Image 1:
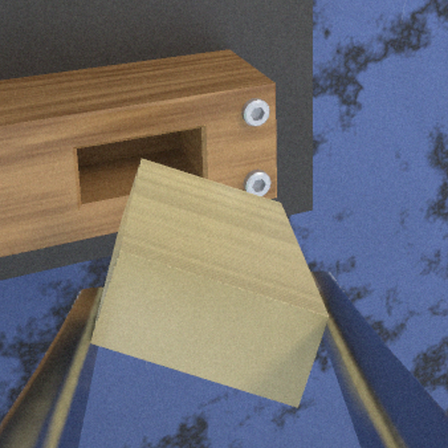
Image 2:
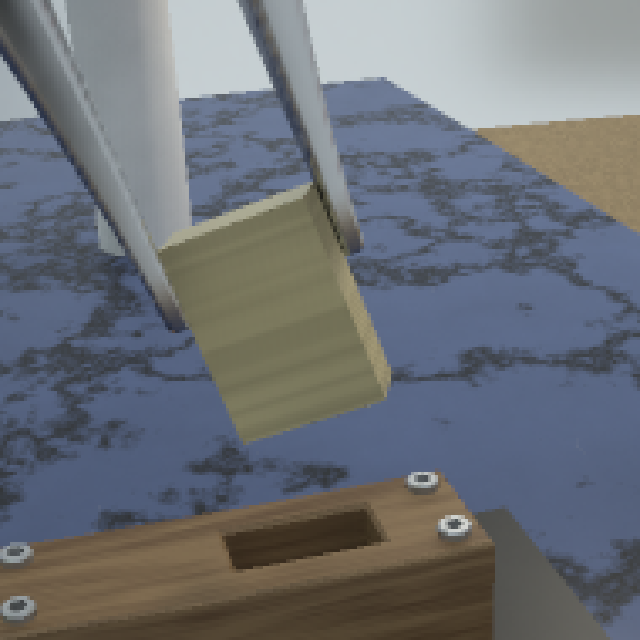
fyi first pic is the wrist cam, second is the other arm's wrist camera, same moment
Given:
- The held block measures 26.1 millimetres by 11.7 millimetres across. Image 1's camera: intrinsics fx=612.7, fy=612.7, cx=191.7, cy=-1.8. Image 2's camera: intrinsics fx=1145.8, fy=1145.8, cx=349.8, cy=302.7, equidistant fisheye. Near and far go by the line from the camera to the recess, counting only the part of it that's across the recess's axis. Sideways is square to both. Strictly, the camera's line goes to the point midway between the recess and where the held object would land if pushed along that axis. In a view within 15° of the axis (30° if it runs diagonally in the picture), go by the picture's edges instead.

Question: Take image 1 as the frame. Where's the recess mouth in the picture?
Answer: (143, 167)
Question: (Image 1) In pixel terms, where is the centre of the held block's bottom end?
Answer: (201, 211)
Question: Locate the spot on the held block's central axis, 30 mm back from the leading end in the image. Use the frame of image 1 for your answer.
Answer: (207, 301)
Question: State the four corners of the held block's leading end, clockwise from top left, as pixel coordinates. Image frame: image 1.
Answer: (141, 158), (281, 202), (260, 264), (121, 220)
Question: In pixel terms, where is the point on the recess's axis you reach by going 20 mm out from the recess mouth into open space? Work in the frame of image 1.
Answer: (168, 215)
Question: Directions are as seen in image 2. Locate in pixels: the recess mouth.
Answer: (302, 535)
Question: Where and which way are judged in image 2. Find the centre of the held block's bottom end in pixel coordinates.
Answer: (318, 408)
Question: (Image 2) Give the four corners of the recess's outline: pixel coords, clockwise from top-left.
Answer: (221, 531), (364, 504), (384, 539), (235, 568)
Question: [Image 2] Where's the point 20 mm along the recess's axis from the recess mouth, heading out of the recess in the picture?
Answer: (293, 437)
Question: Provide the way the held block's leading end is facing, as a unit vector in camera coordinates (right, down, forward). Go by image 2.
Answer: [0.36, 0.89, 0.26]
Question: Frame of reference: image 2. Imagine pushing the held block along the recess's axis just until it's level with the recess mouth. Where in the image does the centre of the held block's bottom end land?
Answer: (326, 525)
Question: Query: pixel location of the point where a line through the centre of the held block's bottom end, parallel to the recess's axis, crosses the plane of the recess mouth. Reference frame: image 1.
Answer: (165, 154)
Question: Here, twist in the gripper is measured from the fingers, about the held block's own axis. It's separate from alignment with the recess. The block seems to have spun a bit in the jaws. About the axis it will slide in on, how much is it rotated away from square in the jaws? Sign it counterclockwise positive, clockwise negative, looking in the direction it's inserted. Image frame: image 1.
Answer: -22°
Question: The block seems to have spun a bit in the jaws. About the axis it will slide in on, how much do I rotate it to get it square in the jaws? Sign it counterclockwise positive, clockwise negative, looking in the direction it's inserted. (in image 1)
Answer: 22°
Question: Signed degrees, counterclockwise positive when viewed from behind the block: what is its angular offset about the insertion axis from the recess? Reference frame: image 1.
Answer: -22
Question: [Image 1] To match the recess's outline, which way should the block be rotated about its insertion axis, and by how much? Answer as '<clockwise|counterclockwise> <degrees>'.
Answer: counterclockwise 22
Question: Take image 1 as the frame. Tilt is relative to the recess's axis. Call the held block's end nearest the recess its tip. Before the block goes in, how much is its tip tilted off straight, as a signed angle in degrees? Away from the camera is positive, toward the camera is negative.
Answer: +16°
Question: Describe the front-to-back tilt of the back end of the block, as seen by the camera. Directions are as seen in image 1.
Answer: Leaning toward the camera
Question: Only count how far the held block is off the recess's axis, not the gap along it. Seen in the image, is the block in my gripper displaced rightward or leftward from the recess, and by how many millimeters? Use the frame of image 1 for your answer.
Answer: Rightward, 5.4 mm
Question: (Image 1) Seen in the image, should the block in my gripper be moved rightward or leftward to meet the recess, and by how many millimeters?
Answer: Leftward, 5.4 mm
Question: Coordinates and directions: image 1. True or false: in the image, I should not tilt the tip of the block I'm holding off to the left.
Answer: False
